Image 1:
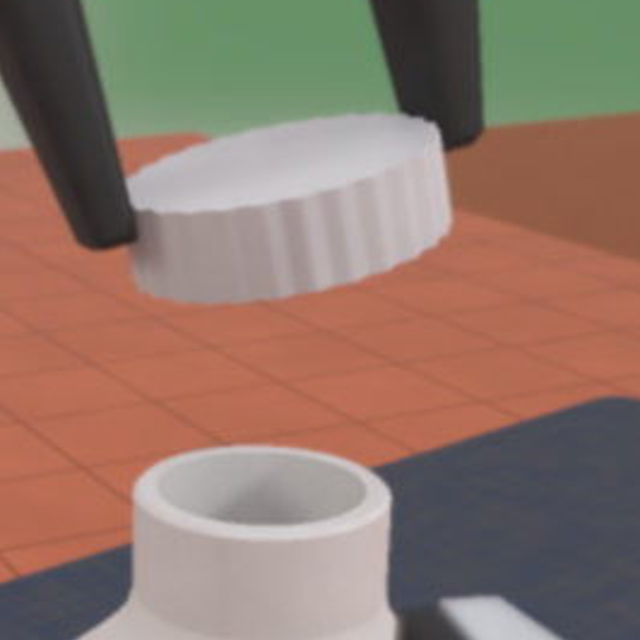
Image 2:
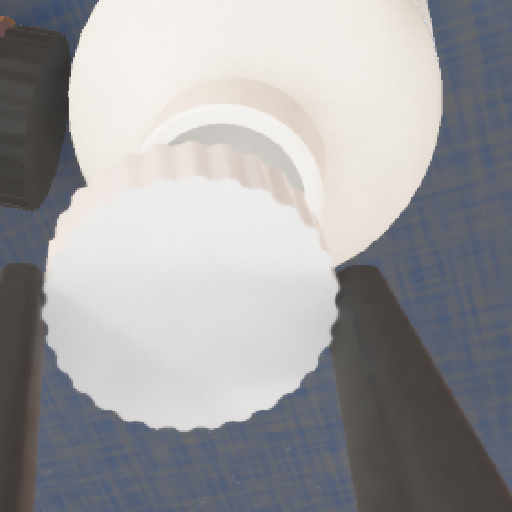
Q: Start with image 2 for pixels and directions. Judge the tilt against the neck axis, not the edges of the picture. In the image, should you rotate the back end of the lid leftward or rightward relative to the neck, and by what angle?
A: Leftward, 12°

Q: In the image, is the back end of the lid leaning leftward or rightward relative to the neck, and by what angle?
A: Rightward, 12°

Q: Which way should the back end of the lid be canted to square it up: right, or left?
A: It should be canted left.

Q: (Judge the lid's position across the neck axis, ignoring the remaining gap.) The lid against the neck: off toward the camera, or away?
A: toward the camera

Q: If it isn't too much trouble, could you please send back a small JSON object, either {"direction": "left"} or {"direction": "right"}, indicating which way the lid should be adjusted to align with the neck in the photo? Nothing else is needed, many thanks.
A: {"direction": "right"}
